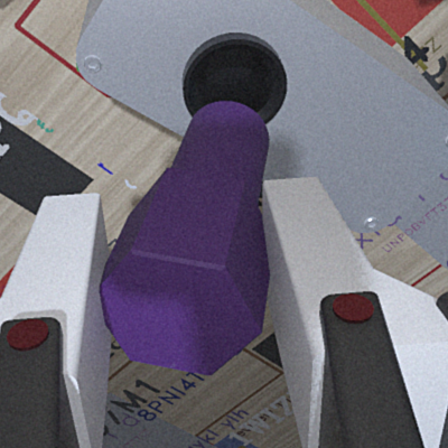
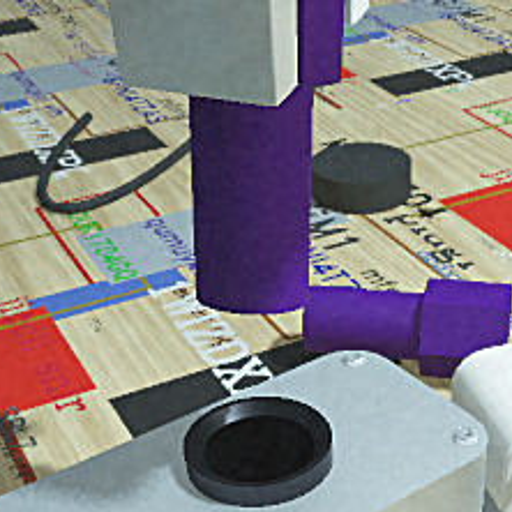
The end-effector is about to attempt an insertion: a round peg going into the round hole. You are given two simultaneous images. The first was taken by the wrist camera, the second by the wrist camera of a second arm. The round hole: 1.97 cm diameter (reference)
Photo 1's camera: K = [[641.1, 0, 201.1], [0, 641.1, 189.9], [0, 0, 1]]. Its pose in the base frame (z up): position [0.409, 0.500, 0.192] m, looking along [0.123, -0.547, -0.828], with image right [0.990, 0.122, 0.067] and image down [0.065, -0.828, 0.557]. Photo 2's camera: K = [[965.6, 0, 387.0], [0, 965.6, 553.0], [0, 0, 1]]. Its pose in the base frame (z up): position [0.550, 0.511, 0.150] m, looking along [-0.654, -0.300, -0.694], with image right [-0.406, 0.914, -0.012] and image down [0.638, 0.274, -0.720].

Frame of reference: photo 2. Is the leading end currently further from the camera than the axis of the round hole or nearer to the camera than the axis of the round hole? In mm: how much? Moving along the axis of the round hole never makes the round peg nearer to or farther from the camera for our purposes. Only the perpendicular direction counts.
Further, 4 mm

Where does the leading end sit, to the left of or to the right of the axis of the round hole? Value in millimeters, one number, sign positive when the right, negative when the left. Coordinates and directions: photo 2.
2

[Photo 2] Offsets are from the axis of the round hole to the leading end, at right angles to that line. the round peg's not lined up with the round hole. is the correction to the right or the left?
to the left

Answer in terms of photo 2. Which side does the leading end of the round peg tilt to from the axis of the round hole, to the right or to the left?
Left

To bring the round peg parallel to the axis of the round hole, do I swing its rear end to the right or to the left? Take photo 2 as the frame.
Left

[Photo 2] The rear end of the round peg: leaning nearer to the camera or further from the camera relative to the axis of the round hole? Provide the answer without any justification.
Further

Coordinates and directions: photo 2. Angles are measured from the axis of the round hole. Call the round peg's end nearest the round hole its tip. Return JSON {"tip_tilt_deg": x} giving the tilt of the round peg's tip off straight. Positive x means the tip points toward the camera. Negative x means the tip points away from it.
{"tip_tilt_deg": 13}
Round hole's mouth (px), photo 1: [235, 89]
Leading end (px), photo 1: [227, 139]
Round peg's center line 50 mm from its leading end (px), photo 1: [179, 297]
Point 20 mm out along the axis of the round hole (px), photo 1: [245, 127]
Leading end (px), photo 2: [252, 298]
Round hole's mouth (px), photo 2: [257, 439]
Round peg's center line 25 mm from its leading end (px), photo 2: [251, 130]
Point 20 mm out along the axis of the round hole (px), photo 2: [244, 339]
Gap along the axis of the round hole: 25 mm
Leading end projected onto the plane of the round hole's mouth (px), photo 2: [268, 424]
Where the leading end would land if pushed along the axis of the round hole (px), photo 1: [217, 89]
